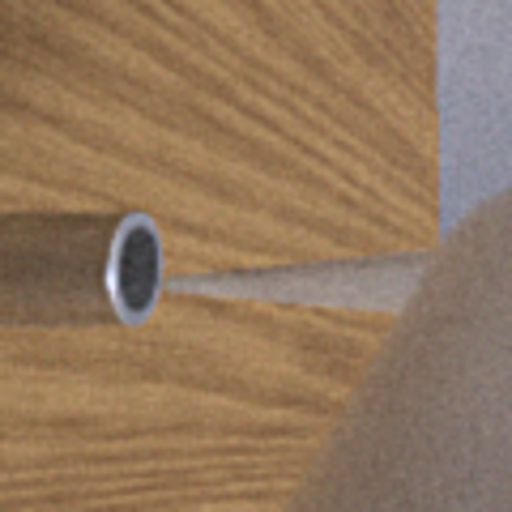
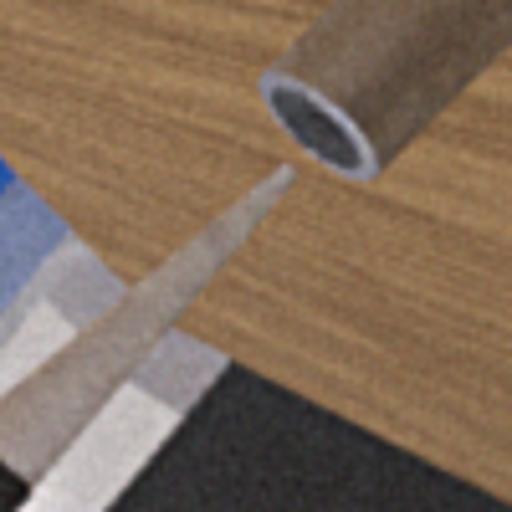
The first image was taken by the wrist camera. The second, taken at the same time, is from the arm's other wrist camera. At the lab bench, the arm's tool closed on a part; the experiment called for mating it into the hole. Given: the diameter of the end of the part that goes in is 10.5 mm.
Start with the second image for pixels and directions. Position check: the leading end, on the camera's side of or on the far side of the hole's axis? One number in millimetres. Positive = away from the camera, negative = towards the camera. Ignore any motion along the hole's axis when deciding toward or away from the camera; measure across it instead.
-5.6
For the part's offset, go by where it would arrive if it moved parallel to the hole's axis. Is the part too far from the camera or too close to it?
Too close to the camera, by 5.6 mm.
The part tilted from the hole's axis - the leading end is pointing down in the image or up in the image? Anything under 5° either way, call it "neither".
neither
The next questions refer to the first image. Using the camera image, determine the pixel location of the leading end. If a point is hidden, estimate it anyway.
[166, 283]
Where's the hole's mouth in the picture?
[139, 268]
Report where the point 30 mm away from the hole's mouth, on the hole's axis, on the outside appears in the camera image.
[347, 268]
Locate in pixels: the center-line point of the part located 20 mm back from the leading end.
[310, 283]
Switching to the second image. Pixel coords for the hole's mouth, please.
[315, 129]
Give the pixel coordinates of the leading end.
[290, 170]
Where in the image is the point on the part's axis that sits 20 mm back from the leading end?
[151, 307]
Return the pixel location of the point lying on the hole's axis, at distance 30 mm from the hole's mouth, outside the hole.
[115, 329]
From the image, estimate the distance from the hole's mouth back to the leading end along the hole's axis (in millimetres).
6.3
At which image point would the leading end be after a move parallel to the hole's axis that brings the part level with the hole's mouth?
[335, 125]
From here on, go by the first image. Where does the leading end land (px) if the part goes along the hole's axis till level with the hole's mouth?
[121, 283]
